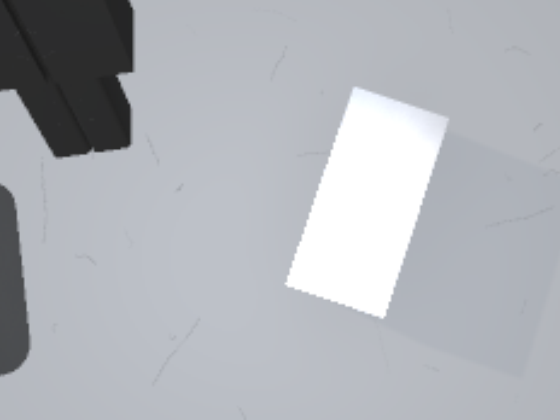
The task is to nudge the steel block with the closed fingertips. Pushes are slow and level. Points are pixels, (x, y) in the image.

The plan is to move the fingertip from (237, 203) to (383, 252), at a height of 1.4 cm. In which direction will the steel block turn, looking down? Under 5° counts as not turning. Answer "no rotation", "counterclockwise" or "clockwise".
counterclockwise
